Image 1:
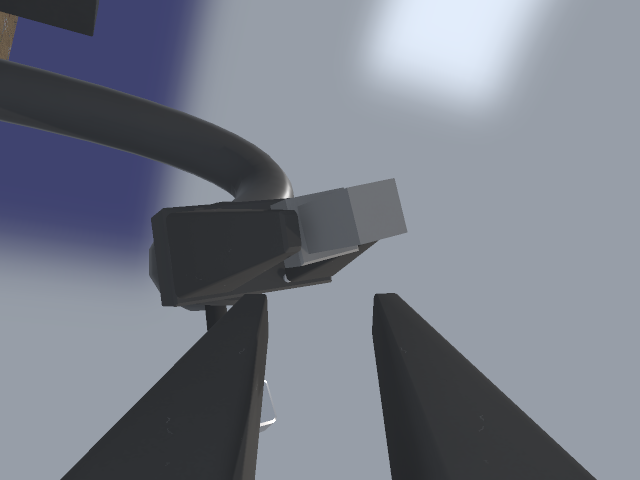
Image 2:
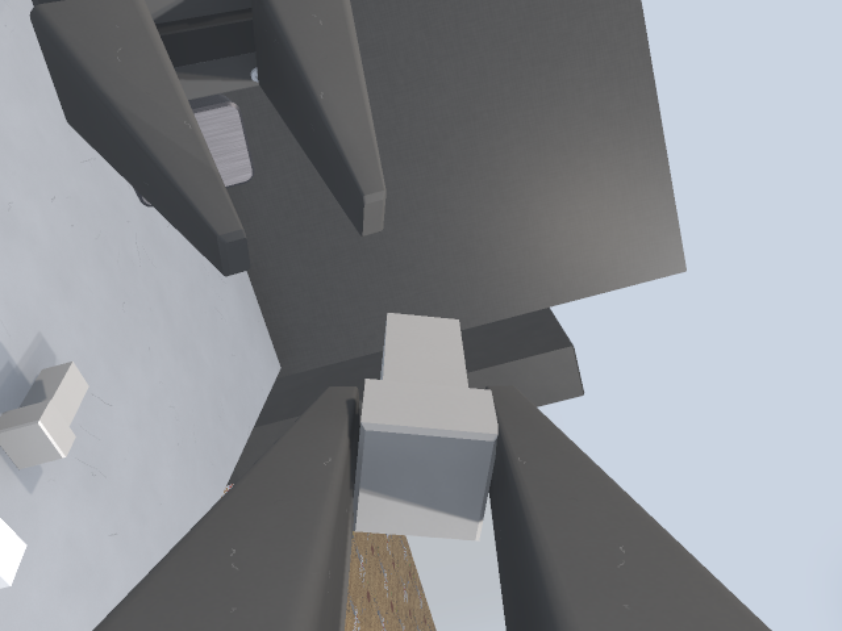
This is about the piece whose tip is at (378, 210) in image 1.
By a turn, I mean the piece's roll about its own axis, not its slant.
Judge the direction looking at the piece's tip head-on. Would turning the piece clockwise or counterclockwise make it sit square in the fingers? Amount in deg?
Clockwise, 6°
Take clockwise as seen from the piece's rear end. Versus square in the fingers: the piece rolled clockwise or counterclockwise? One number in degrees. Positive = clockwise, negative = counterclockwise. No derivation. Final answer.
+6
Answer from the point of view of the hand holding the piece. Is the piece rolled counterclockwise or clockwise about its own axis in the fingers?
Clockwise
